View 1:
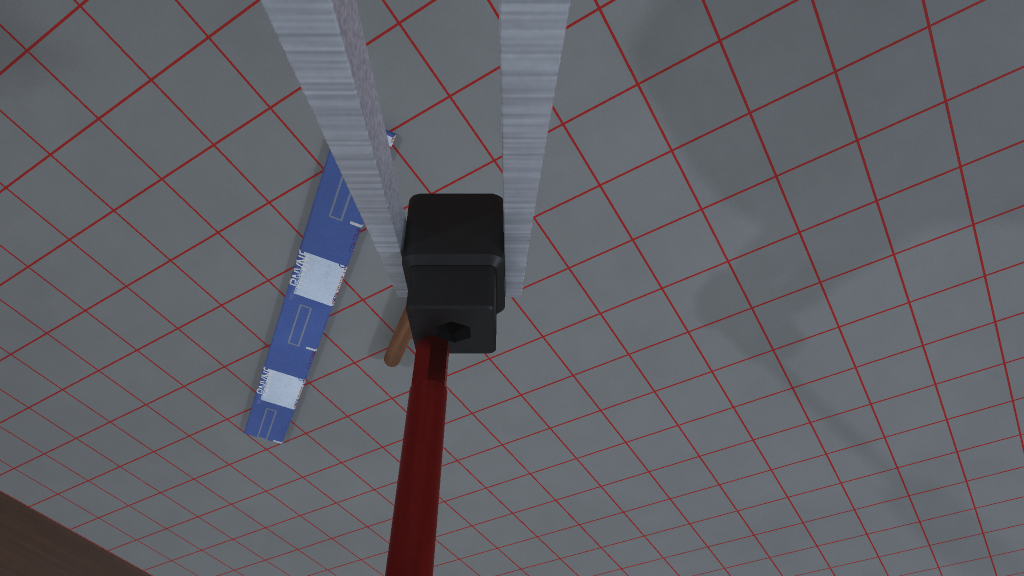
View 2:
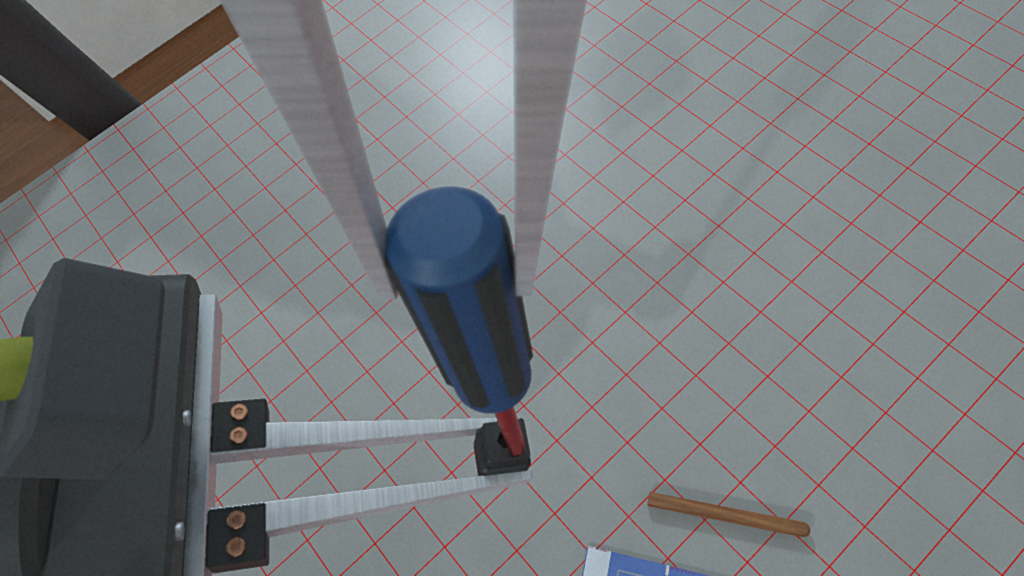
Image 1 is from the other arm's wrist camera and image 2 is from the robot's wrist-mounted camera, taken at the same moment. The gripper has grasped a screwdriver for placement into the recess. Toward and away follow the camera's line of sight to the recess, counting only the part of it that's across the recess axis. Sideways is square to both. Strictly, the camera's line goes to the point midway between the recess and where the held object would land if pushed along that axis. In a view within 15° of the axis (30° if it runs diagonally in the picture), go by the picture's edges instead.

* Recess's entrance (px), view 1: [452, 332]
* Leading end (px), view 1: [433, 345]
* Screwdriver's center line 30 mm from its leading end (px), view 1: [416, 507]
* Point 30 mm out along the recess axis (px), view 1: [441, 516]
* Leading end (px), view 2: [517, 447]
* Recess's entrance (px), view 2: [506, 439]
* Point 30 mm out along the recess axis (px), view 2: [517, 409]
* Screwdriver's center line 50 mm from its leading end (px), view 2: [500, 398]
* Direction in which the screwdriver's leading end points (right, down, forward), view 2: [0.10, 0.48, 0.87]
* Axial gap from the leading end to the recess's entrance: 0.7 mm
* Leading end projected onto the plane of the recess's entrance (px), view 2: [516, 448]
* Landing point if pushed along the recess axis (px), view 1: [433, 341]
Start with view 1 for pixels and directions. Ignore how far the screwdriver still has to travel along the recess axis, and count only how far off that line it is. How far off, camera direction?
3.4 mm too far from the camera.
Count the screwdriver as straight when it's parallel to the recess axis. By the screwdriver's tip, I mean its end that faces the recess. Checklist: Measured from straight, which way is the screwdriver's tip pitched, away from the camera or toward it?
The tip is pitched 13° away from the camera.
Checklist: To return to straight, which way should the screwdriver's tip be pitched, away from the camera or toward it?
The tip should be pitched 13° toward the camera.
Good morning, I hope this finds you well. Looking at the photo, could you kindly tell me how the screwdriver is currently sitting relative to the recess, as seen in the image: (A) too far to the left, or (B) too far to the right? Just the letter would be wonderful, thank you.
A
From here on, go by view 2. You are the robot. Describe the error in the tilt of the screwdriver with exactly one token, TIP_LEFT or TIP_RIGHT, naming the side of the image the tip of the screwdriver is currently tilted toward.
TIP_RIGHT
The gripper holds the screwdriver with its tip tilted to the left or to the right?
The tip is tilted to the right.
